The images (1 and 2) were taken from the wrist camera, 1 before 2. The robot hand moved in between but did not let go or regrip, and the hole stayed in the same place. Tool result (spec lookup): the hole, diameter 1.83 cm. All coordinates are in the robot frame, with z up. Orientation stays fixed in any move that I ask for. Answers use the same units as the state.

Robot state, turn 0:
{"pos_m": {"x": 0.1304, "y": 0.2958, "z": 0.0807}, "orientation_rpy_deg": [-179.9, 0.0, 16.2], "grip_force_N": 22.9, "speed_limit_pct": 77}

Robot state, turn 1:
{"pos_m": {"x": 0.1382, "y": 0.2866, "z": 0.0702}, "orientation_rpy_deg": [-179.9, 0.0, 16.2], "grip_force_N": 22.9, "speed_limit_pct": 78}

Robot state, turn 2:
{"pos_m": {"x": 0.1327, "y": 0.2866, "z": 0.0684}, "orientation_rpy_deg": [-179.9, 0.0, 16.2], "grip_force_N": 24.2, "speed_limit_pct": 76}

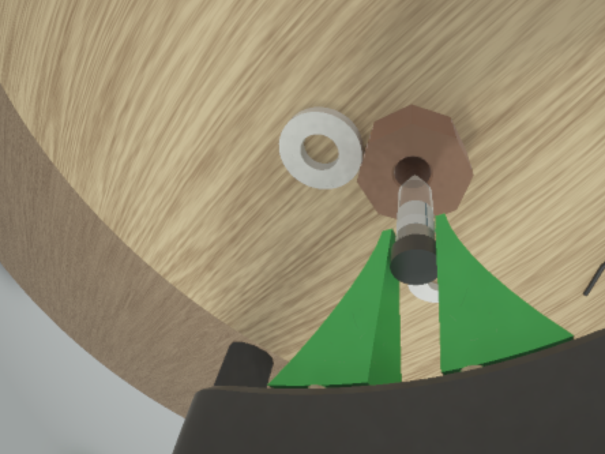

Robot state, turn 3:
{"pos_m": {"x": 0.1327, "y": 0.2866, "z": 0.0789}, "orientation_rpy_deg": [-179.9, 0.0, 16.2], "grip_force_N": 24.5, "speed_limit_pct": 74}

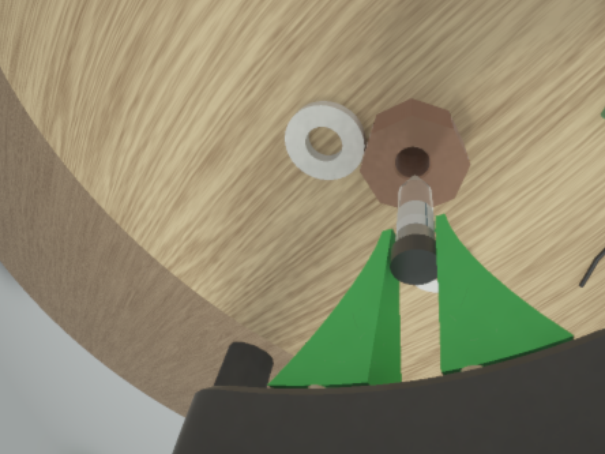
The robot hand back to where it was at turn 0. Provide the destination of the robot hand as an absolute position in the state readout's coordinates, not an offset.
{"x": 0.1304, "y": 0.2958, "z": 0.0807}
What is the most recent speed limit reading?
74%
